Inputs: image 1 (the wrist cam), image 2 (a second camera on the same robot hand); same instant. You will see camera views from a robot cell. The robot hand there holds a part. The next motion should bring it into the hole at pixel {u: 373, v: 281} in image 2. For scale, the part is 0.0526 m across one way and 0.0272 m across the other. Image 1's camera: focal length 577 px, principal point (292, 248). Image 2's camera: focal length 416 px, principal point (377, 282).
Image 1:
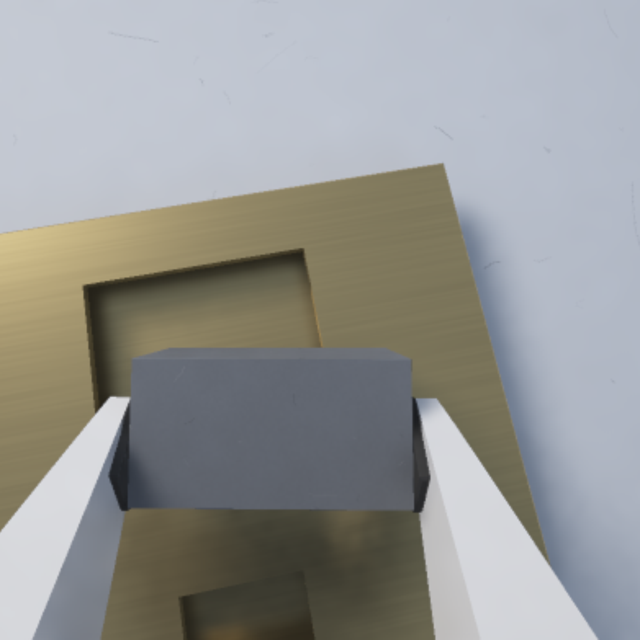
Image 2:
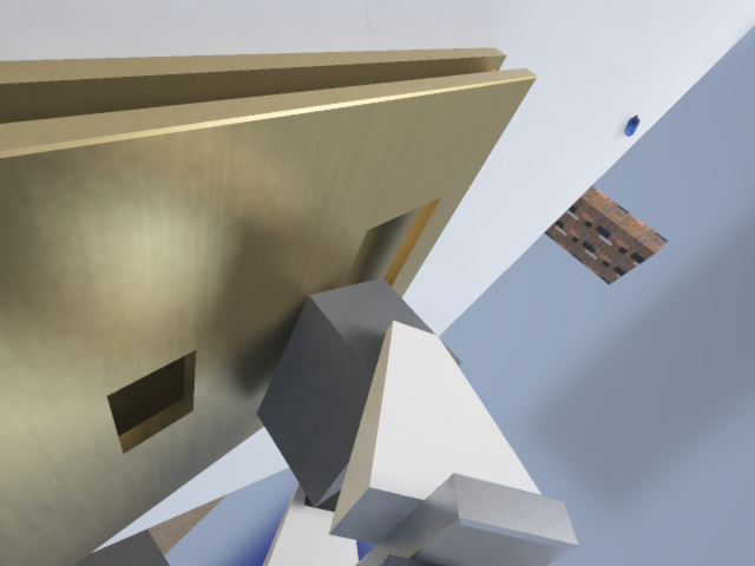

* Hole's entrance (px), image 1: (203, 327)
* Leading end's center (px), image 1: (278, 404)
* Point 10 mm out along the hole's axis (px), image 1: (199, 322)
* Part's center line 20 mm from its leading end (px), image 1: (274, 419)
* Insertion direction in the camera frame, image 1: [-0.04, 0.25, 0.97]
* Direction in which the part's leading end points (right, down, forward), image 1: [0.02, 0.11, 0.99]
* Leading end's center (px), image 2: (317, 348)
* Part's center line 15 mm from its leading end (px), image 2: (345, 386)
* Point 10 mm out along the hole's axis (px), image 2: (395, 302)
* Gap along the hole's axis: 0.35 cm
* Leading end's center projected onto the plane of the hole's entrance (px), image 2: (309, 339)
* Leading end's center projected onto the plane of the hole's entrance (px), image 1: (277, 404)

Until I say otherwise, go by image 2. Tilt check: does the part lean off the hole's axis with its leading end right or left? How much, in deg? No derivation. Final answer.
3° right

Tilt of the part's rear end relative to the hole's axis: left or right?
Left

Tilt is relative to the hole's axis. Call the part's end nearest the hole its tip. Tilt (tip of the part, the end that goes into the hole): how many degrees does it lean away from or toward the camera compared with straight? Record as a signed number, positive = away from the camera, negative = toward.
8°

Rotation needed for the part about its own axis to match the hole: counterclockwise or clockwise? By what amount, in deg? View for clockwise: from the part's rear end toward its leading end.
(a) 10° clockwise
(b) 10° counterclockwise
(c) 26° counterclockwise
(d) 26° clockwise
b

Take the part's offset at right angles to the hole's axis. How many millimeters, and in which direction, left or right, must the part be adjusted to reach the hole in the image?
26.8 mm, right
